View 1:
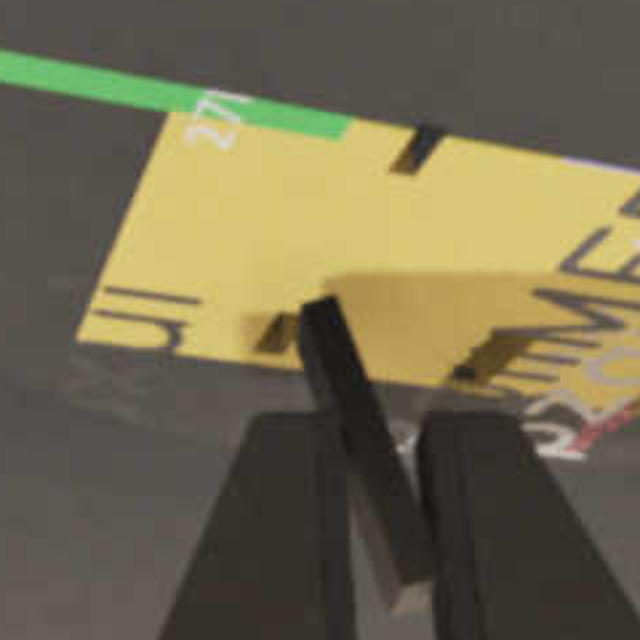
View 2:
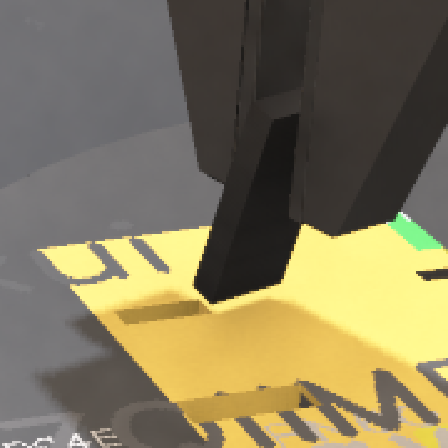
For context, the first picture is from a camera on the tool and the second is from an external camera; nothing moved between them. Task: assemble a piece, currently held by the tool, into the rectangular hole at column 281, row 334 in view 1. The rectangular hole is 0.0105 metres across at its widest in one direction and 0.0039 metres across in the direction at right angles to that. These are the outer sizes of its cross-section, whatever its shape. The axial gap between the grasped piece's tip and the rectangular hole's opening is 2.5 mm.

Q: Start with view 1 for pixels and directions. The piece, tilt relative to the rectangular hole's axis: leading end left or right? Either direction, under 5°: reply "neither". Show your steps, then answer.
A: Leading end at [315, 322]
20 mm back along its center line: [390, 527]
If it were straight, that would be at [325, 537]
The difference has a component of 65.7 px right
At about 11.5 px/mm, that's 65.7 / 11.5 = 5.7 mm
Its tail end leans asin(5.7 / 20) = 17° that way, so its leading end points left
=> Left
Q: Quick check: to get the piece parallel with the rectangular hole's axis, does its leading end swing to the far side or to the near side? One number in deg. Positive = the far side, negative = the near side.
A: +1
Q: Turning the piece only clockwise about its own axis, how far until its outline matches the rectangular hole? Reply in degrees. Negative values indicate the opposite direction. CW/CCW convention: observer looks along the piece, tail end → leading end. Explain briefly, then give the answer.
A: Across its leading end, its midline runs from [297, 327] to [332, 317]
Matched to the rectangular hole, that would run from [298, 324] to [331, 319]
So it's rolled about 17° counterclockwise
=> +17
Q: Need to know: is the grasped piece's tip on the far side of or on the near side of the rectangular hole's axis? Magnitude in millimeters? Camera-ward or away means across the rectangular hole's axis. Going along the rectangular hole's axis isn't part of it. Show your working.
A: View 1: leading end at [315, 322], rectangular hole at [281, 334]
View 2: leading end at [236, 284], rectangular hole at [162, 311]
Let g be the gap along the axis, d the offset away from view 1's camera, and s the offset to the right in view 1
s ≈ 3.5 mm
In view 1 it looks -1.1 mm out along the axis: 0.9 g + 0.43 d - 0.01 s = -1.1
In view 2 it looks 8.1 mm across the axis (right is positive): -0.72 d + 0.69 s = 8.1
Solving: g = 2.6 mm, d = -7.9 mm
=> Near side, 7.9 mm
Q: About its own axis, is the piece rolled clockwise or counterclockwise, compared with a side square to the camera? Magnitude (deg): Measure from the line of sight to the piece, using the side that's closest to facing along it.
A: Clockwise, 12°
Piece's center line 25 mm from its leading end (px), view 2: [297, 105]
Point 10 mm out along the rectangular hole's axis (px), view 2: [168, 231]
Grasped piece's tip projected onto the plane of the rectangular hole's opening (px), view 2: [235, 304]
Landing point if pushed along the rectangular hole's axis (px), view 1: [314, 299]
